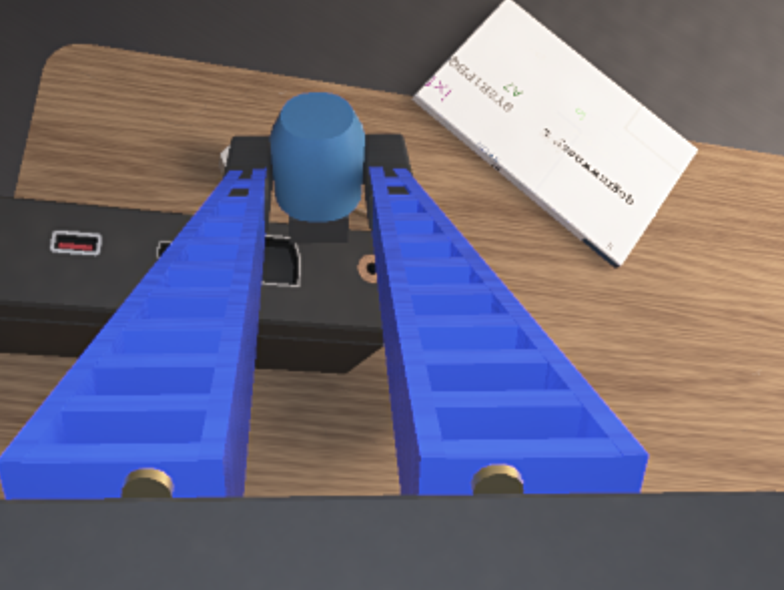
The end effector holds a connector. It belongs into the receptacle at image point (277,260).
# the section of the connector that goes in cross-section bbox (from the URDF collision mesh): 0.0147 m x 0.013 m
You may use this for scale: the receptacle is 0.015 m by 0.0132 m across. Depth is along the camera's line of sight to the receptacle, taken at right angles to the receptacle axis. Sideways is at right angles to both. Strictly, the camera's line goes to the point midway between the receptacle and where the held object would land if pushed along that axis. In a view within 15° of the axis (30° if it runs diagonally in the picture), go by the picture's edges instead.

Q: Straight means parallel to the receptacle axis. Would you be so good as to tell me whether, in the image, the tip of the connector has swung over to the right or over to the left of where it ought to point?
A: It has swung 18.4° over to the right.
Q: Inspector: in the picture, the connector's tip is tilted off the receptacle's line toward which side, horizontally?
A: Right
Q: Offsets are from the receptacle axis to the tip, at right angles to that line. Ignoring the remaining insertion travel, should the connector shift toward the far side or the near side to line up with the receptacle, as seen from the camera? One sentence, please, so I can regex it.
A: It should shift toward the far side.
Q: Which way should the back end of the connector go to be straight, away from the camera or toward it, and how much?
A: Toward the camera, 8.6 degrees.
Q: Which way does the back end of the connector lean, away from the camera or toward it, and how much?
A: Away from the camera, 8.6 degrees.
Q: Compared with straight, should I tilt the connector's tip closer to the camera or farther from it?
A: Farther from the camera.
